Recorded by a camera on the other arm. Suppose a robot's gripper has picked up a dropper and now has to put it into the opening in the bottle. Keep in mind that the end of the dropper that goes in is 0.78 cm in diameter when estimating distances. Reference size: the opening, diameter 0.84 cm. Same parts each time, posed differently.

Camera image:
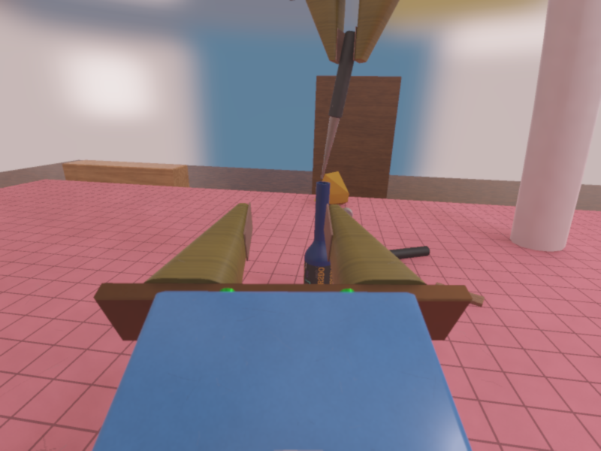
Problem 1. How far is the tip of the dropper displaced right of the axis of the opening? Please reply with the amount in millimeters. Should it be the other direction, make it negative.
-1.4
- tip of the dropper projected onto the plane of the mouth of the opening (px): (321, 182)

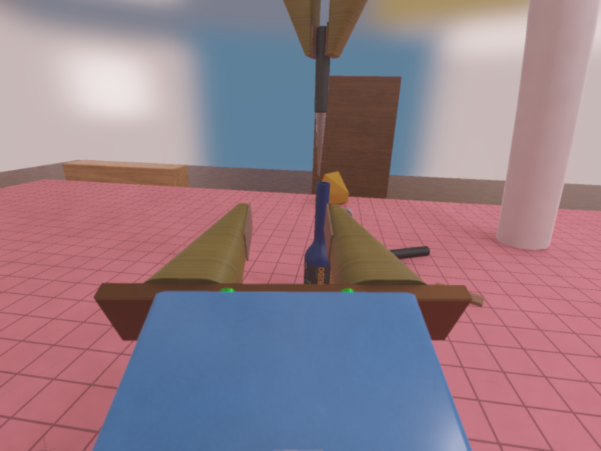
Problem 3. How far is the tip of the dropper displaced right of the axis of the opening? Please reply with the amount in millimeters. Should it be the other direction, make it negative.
-4.2
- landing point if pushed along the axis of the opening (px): (318, 182)

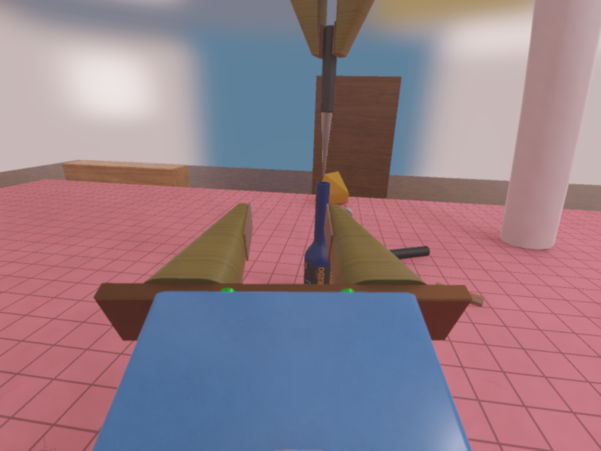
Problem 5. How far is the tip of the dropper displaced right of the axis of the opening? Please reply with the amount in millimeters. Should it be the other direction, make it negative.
0.0
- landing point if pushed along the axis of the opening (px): (323, 182)

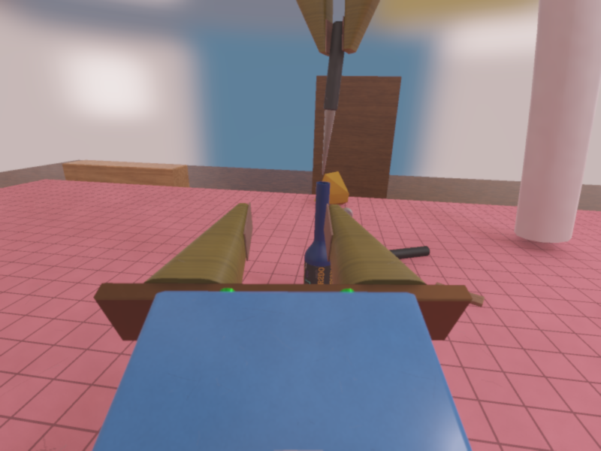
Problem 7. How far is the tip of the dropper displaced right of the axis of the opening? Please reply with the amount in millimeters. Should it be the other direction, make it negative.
-0.8
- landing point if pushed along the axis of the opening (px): (322, 183)

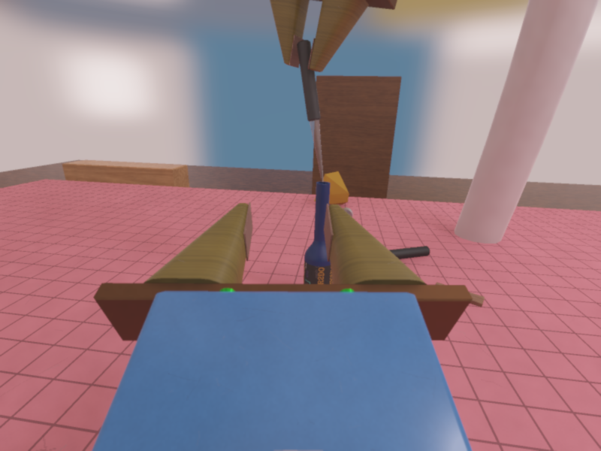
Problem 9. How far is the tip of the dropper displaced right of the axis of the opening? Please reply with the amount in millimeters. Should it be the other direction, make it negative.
-0.5
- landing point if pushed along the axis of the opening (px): (322, 182)

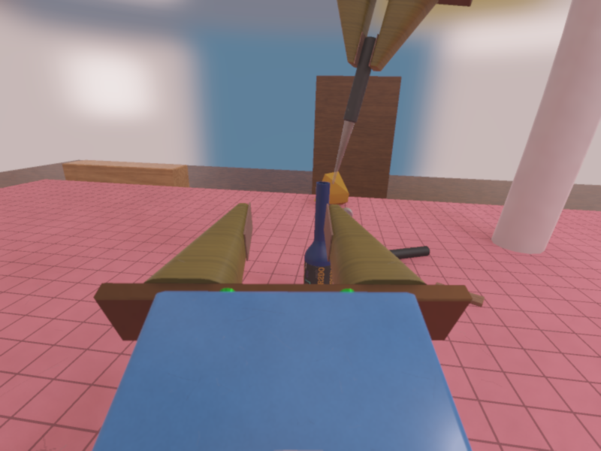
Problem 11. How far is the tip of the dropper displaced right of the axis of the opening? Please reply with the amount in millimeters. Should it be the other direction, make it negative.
+7.8
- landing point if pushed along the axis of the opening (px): (332, 184)

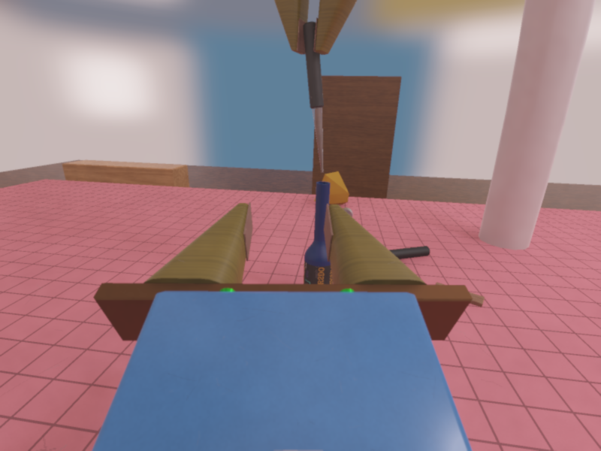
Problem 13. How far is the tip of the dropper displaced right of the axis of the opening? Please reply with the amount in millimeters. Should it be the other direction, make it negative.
-1.2
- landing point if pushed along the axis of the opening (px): (321, 183)

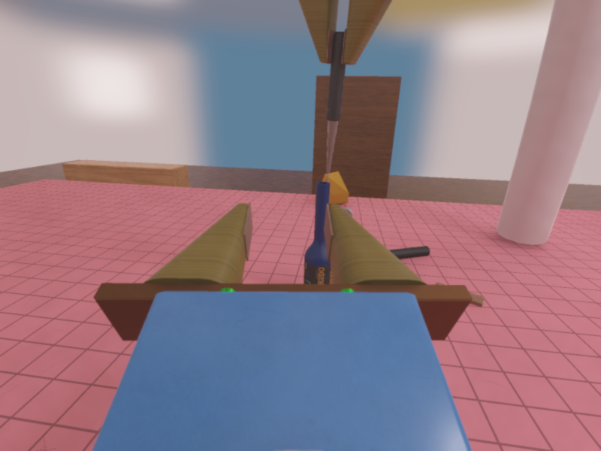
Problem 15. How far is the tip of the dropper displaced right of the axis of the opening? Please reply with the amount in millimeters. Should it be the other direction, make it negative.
+3.1
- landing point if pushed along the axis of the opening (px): (327, 182)
